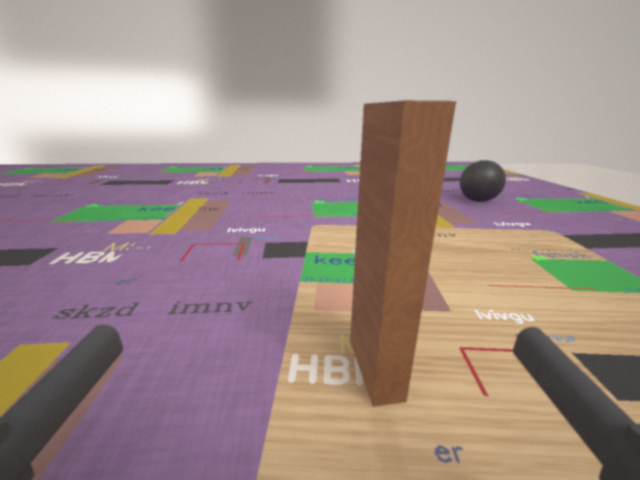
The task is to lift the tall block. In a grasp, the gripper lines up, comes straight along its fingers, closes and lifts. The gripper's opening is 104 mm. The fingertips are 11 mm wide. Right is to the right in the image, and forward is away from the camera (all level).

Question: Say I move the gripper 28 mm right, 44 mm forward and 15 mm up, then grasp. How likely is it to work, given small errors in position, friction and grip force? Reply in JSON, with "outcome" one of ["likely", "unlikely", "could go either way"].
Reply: {"outcome": "likely"}
